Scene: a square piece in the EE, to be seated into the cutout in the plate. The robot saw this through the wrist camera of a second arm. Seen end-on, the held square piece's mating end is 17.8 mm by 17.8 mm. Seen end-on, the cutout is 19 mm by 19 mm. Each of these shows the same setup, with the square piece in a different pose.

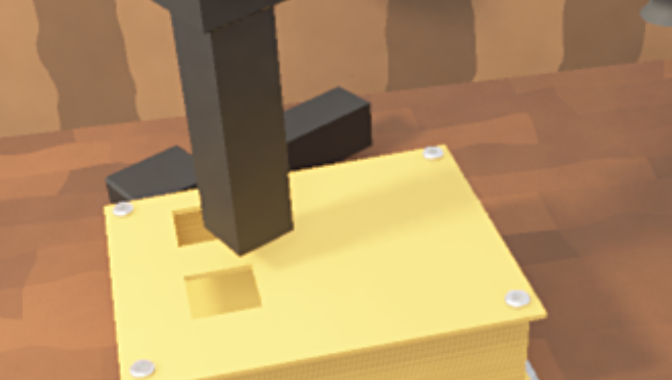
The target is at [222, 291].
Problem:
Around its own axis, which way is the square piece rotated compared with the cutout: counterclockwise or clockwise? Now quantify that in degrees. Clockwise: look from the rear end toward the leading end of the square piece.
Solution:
25° counterclockwise
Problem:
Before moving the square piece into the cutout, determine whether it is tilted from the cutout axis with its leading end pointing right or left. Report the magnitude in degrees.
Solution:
0°
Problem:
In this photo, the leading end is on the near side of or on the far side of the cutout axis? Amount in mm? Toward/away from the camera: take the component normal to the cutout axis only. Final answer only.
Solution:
14 mm to the far side
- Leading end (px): [248, 230]
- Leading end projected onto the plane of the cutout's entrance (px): [251, 254]
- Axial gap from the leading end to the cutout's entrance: 8 mm

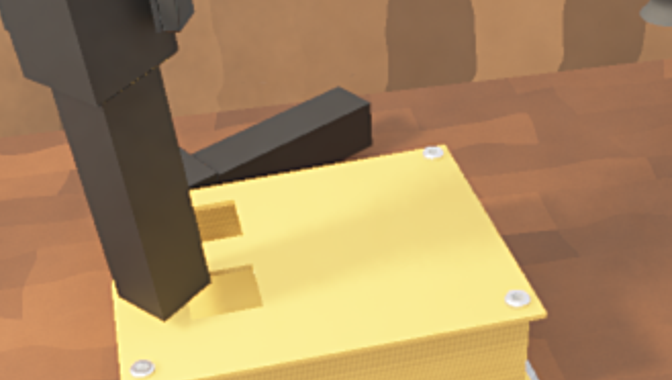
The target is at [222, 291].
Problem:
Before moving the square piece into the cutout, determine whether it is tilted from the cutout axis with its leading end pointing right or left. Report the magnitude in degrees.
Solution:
3° right
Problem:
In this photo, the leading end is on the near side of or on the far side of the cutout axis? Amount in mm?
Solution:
1 mm to the near side
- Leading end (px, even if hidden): [165, 291]
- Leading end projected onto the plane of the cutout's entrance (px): [167, 304]
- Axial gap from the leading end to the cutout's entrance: 4 mm

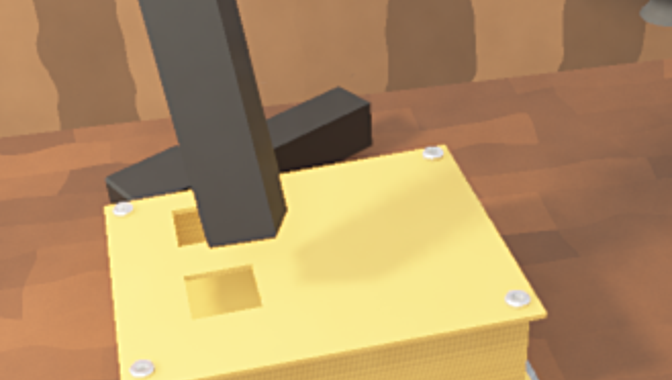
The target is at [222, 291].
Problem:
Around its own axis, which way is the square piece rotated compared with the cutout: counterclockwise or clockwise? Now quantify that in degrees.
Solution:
18° clockwise
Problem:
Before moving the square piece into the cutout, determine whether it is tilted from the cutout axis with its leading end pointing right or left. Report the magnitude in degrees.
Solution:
7° right
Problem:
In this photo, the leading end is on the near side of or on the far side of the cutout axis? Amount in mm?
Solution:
3 mm to the near side
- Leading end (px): [249, 230]
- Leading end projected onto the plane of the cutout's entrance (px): [257, 292]
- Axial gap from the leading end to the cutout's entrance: 20 mm

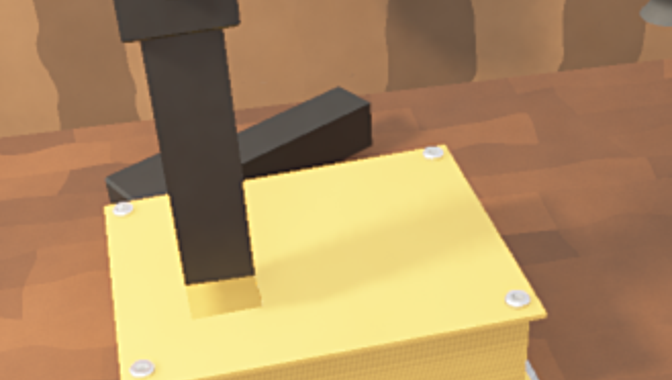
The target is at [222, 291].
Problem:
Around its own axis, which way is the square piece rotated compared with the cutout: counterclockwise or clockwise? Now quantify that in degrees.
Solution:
3° clockwise
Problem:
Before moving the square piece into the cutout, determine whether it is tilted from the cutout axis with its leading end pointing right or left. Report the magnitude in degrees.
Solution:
0°
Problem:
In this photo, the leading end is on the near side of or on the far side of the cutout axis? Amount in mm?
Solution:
6 mm to the near side
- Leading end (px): [217, 261]
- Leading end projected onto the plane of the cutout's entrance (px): [224, 305]
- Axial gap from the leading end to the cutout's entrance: 15 mm

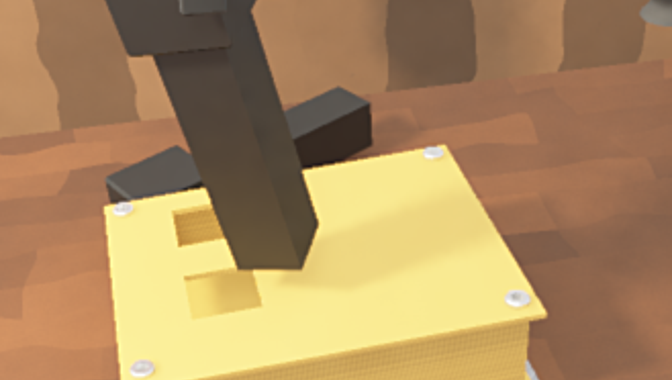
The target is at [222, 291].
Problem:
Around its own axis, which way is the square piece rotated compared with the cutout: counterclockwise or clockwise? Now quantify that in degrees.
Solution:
28° clockwise
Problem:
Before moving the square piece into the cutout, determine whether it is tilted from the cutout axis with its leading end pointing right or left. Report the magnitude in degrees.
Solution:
10° right
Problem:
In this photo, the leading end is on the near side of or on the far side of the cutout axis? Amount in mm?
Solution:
1 mm to the far side
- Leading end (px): [279, 248]
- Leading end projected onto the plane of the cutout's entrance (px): [283, 280]
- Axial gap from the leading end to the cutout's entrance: 11 mm

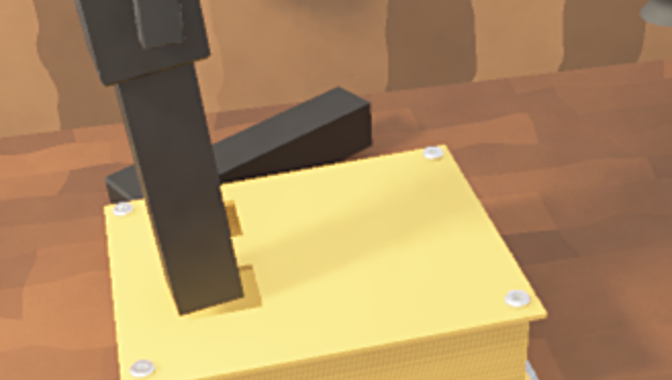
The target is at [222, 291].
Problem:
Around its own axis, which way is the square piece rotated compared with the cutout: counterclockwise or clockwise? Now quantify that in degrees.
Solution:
7° counterclockwise
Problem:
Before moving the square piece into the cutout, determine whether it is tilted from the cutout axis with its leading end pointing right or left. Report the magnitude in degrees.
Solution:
3° right
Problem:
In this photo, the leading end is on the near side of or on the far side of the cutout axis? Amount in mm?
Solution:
0 mm
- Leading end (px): [204, 290]
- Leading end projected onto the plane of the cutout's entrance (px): [205, 294]
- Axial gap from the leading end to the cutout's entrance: 2 mm
